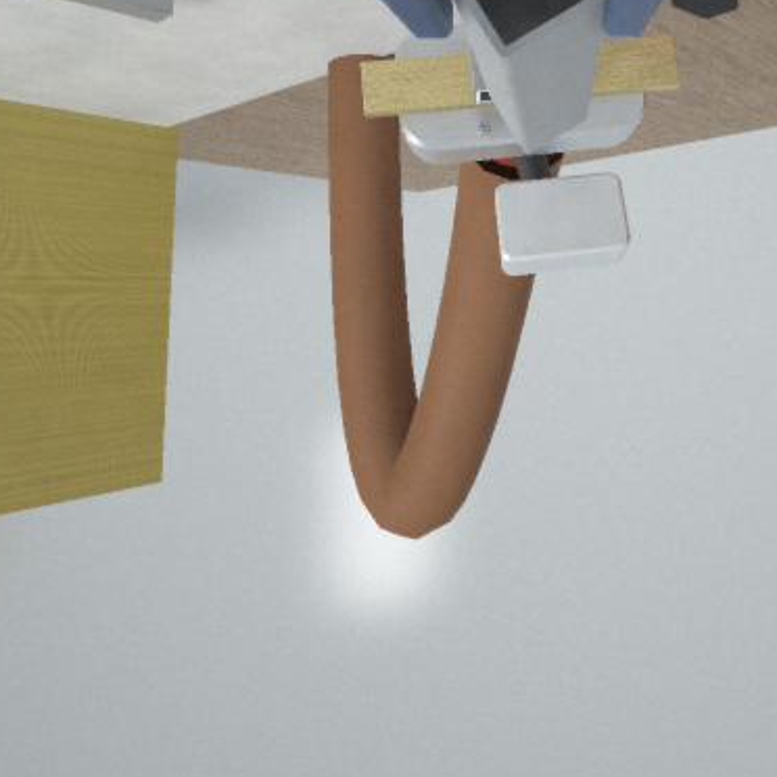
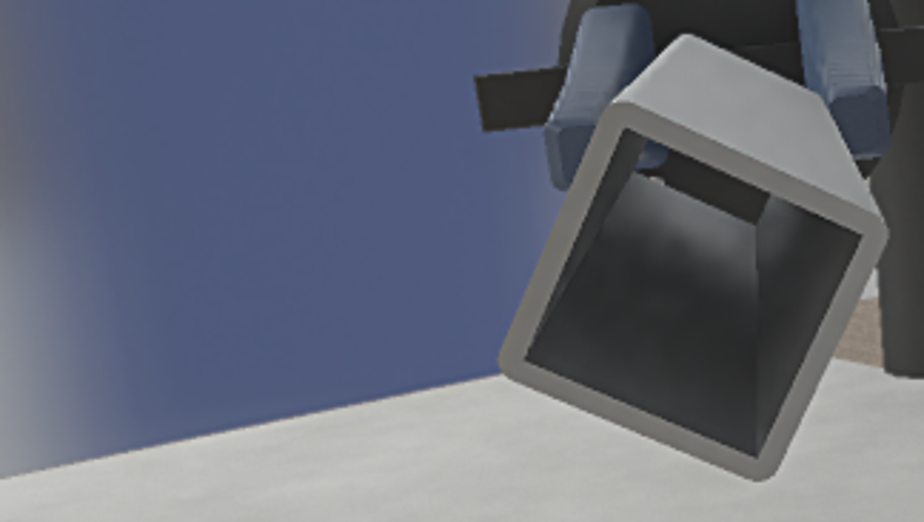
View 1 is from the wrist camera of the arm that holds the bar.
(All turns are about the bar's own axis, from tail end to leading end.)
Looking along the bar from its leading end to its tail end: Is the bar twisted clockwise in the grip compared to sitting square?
yes
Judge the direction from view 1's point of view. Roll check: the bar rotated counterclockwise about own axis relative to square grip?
yes
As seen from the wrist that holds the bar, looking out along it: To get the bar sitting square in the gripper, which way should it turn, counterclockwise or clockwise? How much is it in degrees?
clockwise, 31°
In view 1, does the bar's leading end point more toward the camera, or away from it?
away
